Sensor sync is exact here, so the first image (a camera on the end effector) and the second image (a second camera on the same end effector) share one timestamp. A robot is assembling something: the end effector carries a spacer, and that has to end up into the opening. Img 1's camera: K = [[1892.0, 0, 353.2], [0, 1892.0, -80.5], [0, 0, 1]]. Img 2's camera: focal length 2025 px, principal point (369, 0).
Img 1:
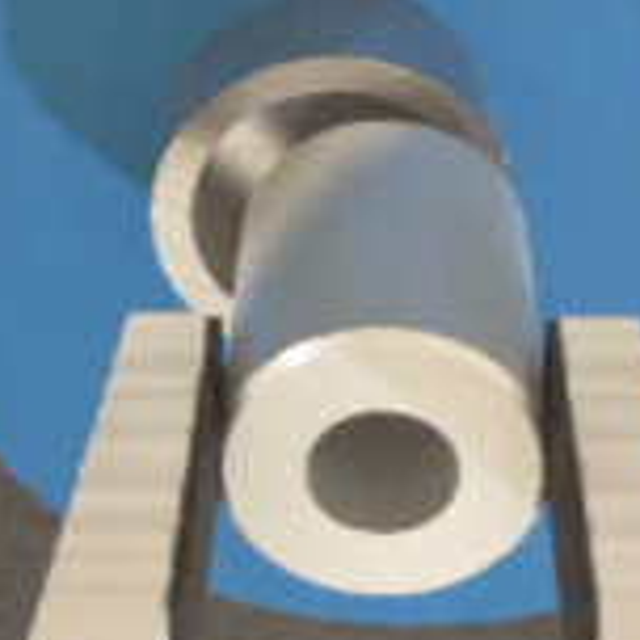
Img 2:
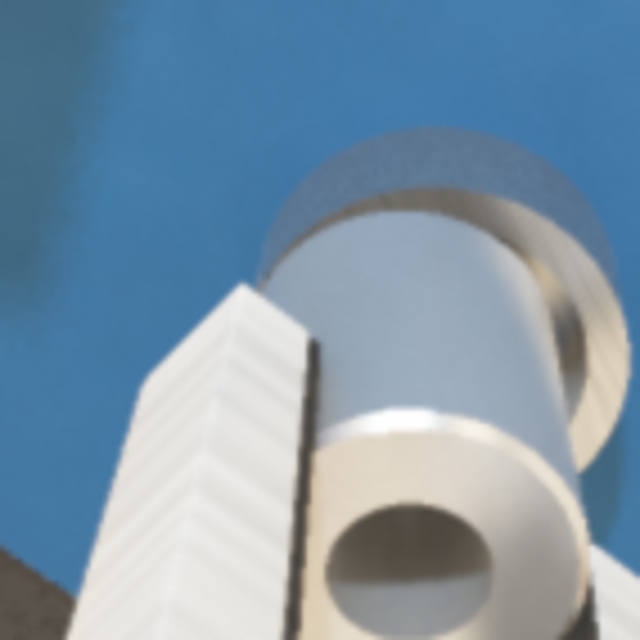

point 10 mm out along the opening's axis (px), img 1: (337, 286)
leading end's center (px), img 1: (384, 243)
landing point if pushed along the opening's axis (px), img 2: (402, 326)
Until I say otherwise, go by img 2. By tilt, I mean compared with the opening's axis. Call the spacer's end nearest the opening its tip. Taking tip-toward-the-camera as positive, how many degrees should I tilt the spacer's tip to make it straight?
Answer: -2 degrees
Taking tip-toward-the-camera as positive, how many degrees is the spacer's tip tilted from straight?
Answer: 2 degrees
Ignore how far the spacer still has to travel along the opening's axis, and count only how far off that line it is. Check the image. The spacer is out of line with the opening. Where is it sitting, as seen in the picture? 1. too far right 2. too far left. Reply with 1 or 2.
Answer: 2
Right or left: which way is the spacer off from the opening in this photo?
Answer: It's off to the left.
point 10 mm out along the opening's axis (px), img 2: (433, 429)
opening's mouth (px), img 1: (333, 216)
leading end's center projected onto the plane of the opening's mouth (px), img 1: (381, 221)
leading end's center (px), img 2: (401, 346)
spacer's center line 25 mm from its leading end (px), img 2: (408, 547)
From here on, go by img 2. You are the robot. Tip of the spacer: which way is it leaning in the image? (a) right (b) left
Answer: b
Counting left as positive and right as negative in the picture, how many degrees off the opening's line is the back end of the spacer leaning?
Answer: -3°
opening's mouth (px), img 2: (435, 362)
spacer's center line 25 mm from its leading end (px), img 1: (382, 447)
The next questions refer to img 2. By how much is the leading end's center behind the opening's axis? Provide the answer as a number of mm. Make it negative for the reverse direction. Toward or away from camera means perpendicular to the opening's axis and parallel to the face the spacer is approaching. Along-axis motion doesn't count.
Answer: -3.1
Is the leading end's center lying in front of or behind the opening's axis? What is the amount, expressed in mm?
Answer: in front, 3.1 mm
